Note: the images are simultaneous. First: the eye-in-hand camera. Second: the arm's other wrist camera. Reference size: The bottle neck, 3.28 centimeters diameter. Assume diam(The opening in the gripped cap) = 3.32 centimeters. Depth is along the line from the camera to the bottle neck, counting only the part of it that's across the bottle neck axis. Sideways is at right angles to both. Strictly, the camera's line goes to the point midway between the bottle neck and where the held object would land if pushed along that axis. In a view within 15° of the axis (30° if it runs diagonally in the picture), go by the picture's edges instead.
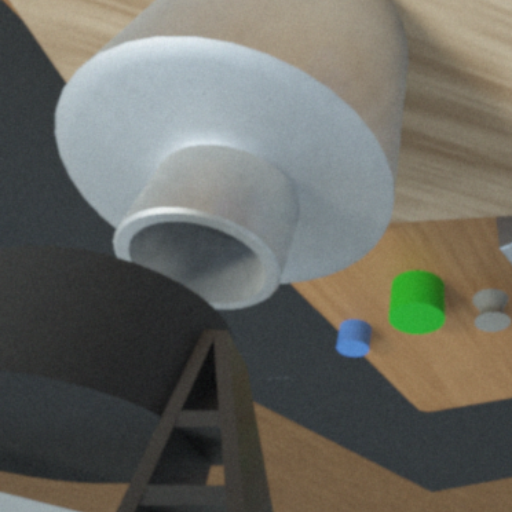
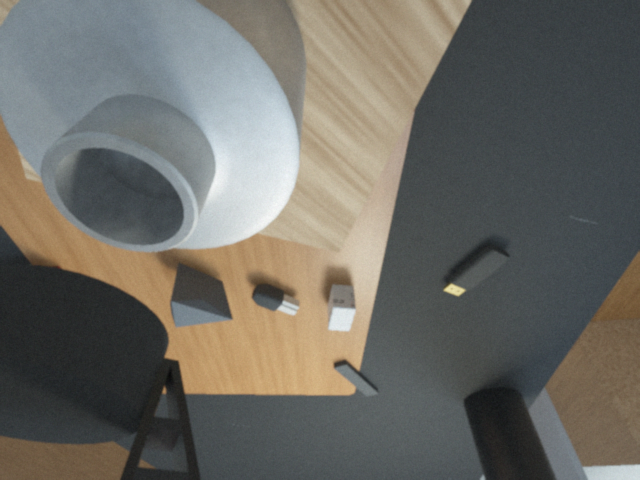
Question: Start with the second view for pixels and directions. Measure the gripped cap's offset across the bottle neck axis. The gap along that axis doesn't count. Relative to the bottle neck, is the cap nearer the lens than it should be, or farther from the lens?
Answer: Farther

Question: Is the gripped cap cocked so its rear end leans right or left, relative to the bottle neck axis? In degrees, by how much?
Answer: 0 deg
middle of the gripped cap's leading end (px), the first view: (107, 325)
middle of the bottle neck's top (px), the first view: (199, 266)
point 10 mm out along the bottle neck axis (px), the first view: (180, 307)
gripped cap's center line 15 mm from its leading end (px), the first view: (48, 427)
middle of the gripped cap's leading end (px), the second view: (74, 325)
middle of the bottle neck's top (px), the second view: (122, 202)
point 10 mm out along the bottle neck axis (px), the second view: (101, 232)
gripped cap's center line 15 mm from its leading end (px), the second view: (29, 401)
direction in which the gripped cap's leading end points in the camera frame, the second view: [0.00, -0.68, 0.73]
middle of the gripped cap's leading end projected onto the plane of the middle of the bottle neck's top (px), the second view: (121, 246)
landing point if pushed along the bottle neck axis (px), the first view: (170, 216)

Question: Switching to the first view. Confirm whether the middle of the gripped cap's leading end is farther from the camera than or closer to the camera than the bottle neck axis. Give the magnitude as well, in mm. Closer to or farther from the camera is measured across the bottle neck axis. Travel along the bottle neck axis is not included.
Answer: closer, 11.8 mm

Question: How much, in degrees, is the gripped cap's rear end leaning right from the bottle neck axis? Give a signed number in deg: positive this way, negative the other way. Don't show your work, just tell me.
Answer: 0
